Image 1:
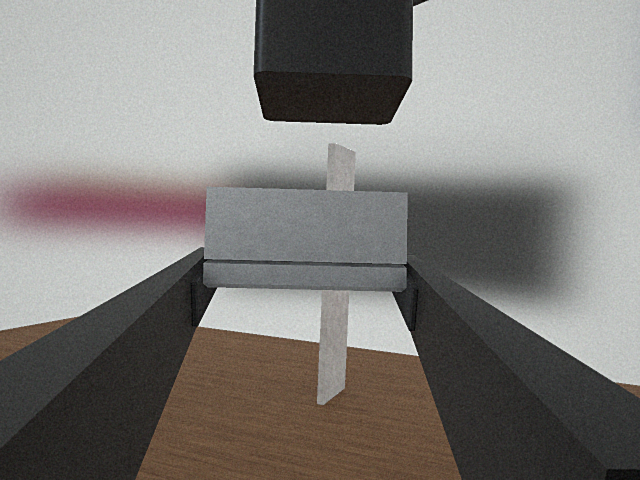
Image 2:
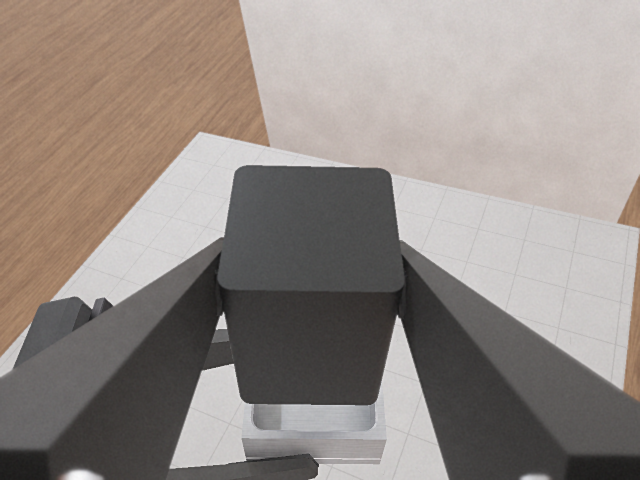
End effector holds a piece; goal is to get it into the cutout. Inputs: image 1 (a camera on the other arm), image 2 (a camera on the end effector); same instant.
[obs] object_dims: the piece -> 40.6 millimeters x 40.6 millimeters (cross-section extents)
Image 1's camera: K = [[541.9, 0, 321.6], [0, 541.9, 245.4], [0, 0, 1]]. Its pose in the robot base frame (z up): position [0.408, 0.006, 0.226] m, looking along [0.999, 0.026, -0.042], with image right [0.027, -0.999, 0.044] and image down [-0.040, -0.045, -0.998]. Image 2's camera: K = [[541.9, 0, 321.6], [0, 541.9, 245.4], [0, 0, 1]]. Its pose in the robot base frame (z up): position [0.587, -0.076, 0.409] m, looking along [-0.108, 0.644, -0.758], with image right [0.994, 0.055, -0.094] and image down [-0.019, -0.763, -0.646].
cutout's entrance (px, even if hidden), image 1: [307, 204]
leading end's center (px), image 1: [330, 101]
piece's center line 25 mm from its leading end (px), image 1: [331, 17]
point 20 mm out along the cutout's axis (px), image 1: [308, 135]
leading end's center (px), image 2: [309, 343]
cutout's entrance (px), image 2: [314, 372]
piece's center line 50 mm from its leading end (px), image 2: [312, 235]
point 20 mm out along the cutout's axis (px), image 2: [315, 343]
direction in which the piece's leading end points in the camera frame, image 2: [-0.03, 0.66, 0.75]
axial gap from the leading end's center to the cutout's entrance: 29.7 mm
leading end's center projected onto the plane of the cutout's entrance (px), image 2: [309, 387]
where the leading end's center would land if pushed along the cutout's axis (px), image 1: [327, 204]

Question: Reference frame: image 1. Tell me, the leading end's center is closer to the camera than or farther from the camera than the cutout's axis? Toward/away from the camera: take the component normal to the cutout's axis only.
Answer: closer
